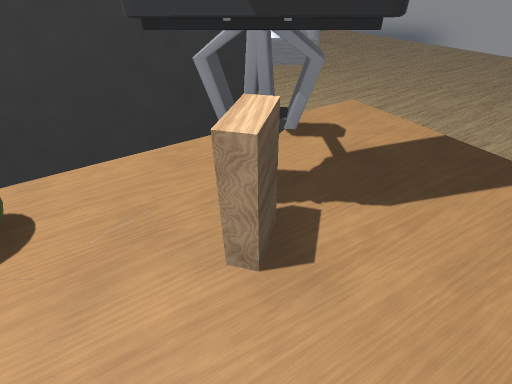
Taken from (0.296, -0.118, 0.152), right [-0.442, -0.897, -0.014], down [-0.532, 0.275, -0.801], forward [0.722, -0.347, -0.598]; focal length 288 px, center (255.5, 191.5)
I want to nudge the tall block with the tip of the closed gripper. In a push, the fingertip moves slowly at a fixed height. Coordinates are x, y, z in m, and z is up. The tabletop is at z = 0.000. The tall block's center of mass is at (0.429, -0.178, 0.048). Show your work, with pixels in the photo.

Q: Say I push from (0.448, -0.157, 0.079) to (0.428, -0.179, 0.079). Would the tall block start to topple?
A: Center of mass: (251, 185)
Path: (202, 135) to (252, 140)
The push is 0.079 m up, and the edge of the base is 0.011 m past the center of mass.
Tipping takes table friction over about 0.1, and most tables have more.
Answer: Yes.
